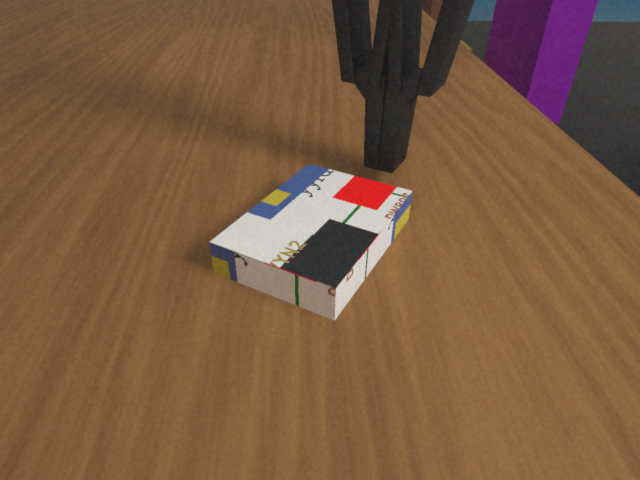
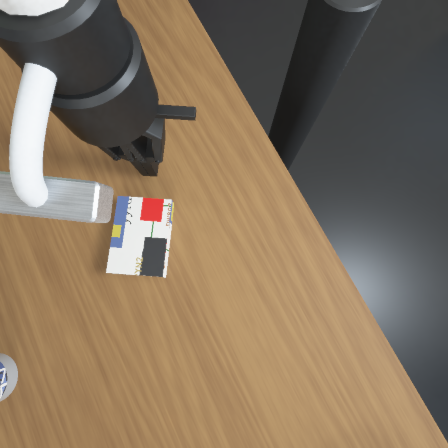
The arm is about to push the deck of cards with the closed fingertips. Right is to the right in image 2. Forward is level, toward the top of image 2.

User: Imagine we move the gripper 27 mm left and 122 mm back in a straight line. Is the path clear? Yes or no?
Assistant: No
